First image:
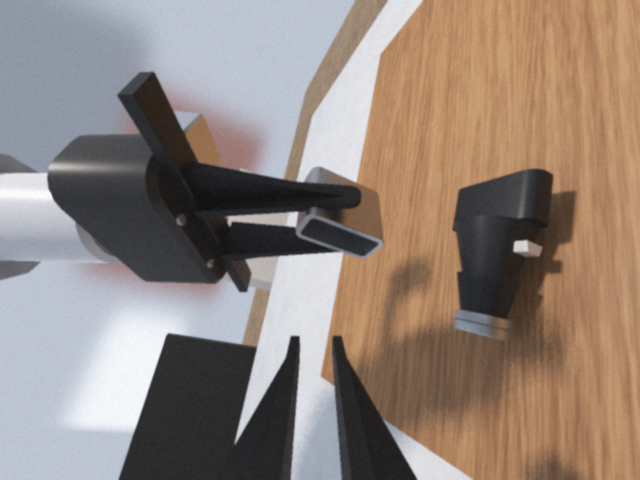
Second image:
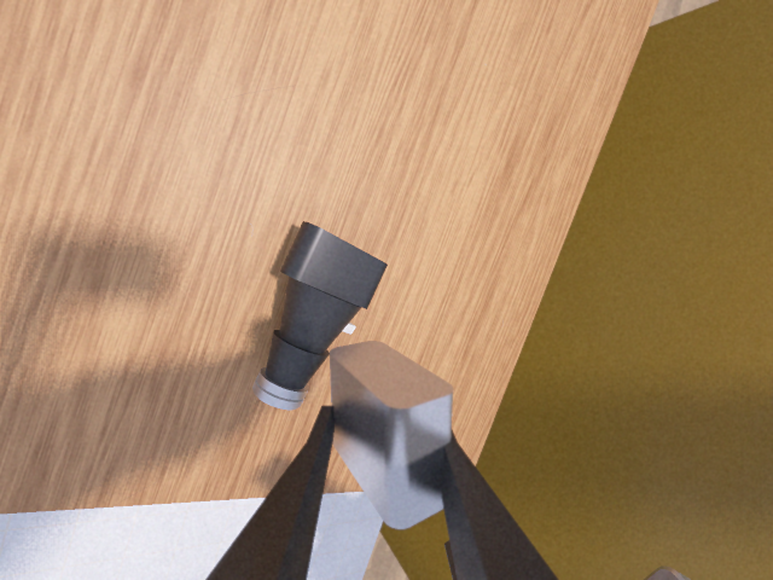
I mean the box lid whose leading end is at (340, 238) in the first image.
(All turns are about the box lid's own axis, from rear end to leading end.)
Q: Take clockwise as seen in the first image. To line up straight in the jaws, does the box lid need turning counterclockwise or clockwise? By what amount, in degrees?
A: Counterclockwise, 30°
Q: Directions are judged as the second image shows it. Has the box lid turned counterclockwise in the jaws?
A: Yes
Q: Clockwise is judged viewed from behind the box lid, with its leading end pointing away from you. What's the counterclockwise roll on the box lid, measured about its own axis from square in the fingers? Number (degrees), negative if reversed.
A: 30
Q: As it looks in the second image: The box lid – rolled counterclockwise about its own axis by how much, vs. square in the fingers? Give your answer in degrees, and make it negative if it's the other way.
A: 30
